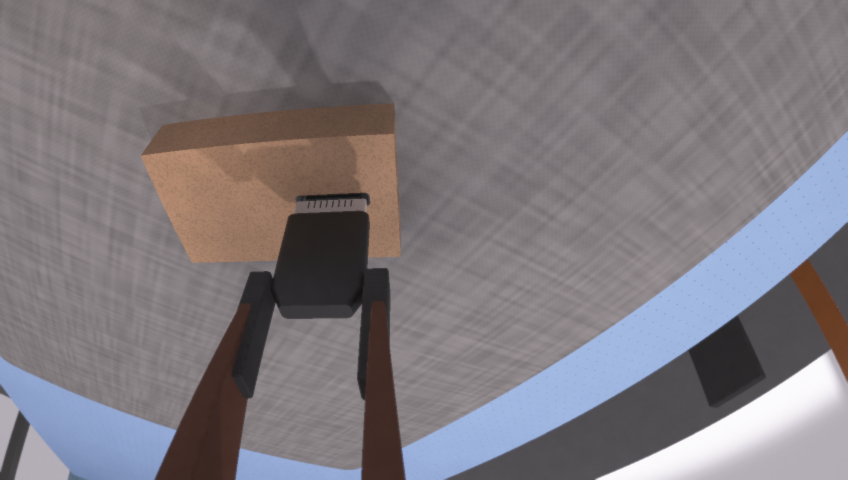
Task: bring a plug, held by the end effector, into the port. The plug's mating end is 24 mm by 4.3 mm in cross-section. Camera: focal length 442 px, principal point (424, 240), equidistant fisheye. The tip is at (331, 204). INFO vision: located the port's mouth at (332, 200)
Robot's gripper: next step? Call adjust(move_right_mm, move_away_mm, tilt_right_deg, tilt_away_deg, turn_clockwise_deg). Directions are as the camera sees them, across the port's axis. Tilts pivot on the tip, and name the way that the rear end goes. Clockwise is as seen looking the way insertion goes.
adjust(0.2, -0.1, 0, 0, 0)

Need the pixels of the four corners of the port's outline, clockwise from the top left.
(296, 197), (367, 193), (368, 204), (299, 207)

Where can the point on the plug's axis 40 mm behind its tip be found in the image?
(317, 299)

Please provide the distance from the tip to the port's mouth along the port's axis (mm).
1.9 mm

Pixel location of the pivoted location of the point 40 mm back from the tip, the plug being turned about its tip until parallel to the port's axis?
(317, 299)

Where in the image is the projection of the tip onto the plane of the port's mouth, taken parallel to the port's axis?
(332, 200)

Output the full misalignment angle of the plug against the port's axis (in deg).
0°
